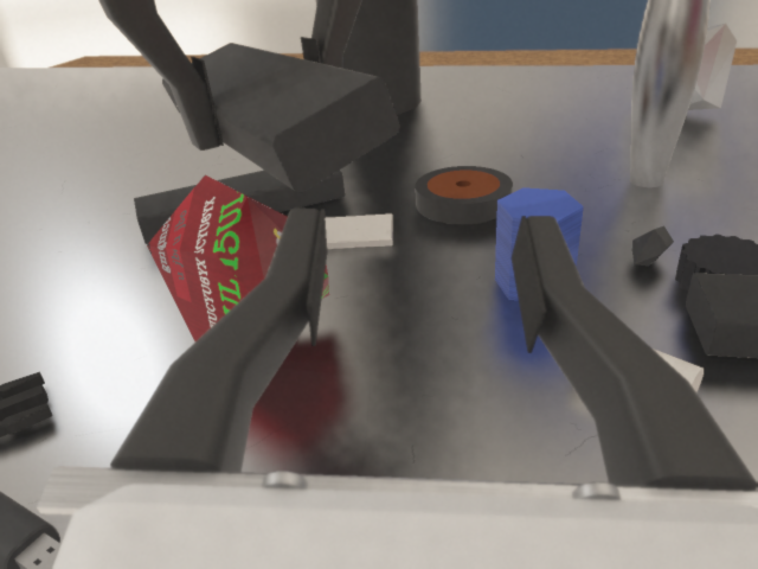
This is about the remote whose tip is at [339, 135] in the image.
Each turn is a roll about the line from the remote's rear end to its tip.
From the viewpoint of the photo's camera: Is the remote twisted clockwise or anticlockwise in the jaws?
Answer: Anticlockwise

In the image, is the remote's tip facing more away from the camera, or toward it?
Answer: Toward
